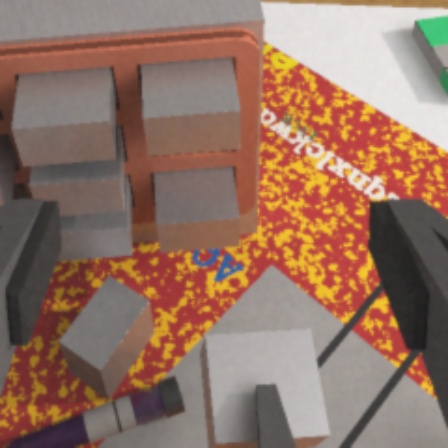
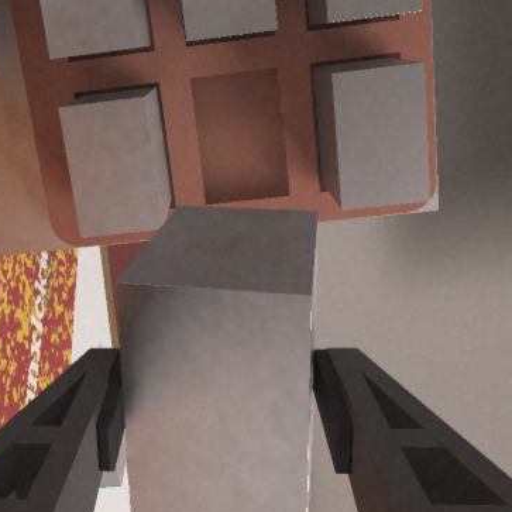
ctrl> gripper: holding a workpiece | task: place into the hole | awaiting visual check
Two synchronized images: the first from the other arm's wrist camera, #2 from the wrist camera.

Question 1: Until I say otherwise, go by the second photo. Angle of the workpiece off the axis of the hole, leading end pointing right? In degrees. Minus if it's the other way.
10
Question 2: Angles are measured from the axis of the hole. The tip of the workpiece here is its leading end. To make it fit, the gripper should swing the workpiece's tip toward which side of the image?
Left
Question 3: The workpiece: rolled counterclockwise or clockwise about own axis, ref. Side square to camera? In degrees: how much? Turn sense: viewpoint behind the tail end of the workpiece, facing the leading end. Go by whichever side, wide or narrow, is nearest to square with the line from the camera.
15 deg counterclockwise
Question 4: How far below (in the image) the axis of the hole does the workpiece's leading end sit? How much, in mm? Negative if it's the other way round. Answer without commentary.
16.0
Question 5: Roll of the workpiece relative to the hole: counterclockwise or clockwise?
clockwise
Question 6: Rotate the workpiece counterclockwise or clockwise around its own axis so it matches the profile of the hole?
counterclockwise
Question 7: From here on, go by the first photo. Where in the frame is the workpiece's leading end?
(253, 340)
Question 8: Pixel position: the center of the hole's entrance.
(191, 138)
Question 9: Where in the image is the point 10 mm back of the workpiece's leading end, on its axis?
(257, 370)
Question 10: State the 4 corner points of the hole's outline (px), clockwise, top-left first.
(143, 122), (236, 115), (236, 153), (148, 160)
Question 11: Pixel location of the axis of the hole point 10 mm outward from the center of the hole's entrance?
(193, 156)
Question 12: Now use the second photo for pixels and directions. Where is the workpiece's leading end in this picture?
(247, 309)
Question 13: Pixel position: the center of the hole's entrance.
(240, 138)
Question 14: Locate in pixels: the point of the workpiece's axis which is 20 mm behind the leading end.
(229, 369)
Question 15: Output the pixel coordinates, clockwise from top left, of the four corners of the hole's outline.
(189, 78), (278, 67), (289, 195), (205, 205)
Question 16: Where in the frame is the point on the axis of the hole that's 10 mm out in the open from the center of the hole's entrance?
(241, 143)
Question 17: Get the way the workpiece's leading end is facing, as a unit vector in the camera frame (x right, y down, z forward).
[0.23, -0.25, 0.94]
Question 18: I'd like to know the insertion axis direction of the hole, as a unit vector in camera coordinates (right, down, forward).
[0.05, -0.23, 0.97]
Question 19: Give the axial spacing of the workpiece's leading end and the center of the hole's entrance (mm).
92.3
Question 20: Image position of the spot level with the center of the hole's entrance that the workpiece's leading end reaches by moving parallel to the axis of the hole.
(233, 186)
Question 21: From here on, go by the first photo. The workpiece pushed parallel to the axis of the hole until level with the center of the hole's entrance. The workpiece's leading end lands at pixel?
(225, 141)
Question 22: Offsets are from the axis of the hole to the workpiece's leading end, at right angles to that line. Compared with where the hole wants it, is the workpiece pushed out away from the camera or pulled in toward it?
Pushed out
